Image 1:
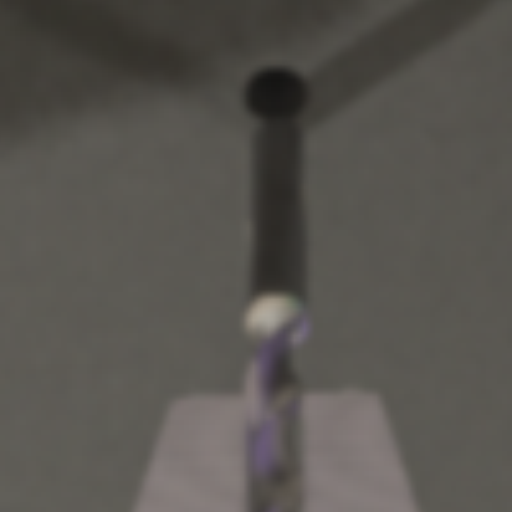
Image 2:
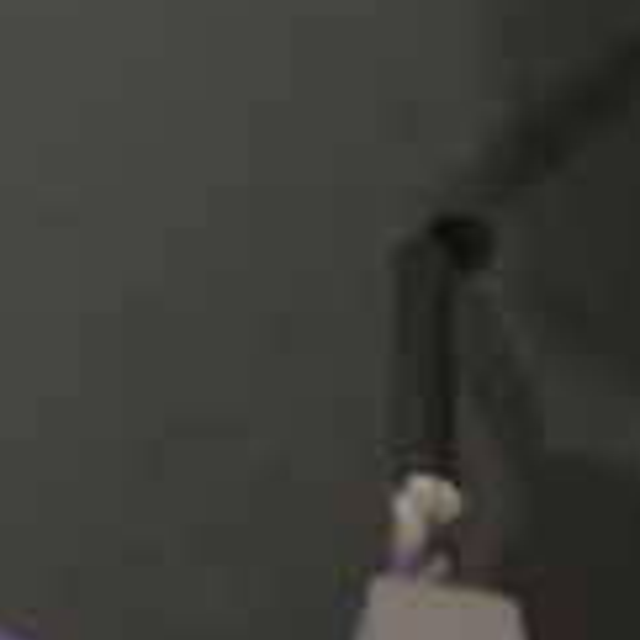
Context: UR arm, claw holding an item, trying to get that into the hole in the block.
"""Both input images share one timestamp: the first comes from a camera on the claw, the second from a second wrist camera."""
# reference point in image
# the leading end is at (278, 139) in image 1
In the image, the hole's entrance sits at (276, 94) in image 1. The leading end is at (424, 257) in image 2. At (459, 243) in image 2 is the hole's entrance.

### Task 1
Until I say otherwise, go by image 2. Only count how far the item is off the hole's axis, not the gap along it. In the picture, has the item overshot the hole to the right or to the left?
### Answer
It has overshot to the left.

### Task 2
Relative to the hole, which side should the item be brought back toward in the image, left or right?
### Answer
Right

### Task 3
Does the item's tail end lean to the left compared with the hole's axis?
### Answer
no

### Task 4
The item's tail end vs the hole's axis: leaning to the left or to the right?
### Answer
right

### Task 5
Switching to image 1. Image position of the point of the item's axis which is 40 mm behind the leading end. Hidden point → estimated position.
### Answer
(277, 480)

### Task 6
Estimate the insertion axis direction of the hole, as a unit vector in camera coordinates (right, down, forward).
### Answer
[0.00, -0.51, 0.86]

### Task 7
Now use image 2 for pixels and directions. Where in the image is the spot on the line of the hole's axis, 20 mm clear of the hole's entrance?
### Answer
(437, 440)

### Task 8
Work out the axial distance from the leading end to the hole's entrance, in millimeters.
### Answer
2.4 mm

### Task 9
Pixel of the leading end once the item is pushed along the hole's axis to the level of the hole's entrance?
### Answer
(426, 236)

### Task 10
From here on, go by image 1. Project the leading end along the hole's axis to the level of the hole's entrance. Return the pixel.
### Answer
(277, 121)

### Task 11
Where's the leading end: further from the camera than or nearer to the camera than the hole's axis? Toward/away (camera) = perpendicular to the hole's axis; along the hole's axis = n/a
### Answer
further

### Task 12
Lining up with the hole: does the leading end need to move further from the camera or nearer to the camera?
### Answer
nearer
